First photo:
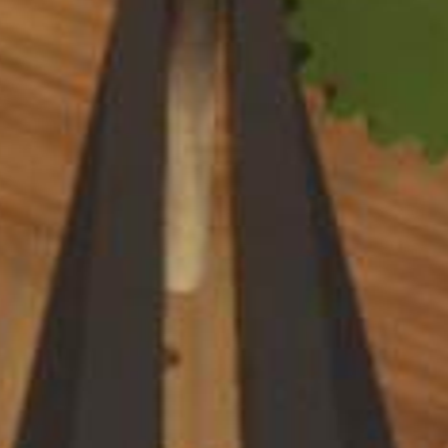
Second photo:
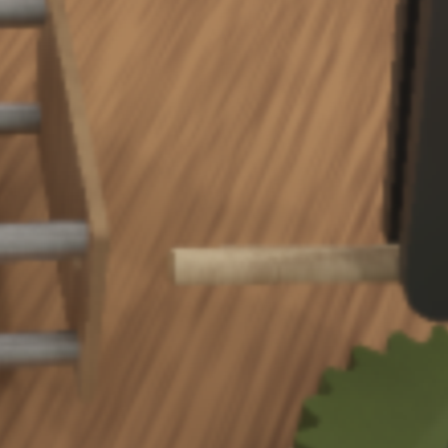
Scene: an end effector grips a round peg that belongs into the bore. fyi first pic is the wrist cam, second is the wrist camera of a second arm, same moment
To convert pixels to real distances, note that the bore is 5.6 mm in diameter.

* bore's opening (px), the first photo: [160, 351]
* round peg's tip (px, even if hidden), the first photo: [180, 278]
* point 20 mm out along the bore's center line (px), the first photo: [158, 221]
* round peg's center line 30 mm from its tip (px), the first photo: [192, 60]
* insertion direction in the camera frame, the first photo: [0.00, 0.87, 0.49]
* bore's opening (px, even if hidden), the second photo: [91, 252]
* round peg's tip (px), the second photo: [167, 266]
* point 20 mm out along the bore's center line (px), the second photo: [233, 245]
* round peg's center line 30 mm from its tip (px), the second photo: [379, 263]
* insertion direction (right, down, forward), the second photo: [-0.99, 0.06, -0.13]
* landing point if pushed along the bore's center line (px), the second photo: [93, 270]
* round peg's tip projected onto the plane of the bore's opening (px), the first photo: [180, 343]

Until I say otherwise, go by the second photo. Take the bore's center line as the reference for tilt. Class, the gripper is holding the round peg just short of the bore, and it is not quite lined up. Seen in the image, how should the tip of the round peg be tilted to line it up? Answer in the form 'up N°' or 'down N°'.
down 1.8°

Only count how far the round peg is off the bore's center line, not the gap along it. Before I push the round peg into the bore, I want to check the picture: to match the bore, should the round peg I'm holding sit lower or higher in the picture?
higher

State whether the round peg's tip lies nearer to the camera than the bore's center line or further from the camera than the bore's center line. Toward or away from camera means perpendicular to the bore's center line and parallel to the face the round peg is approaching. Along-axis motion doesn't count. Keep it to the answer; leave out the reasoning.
nearer

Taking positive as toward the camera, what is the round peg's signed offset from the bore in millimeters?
+1 mm
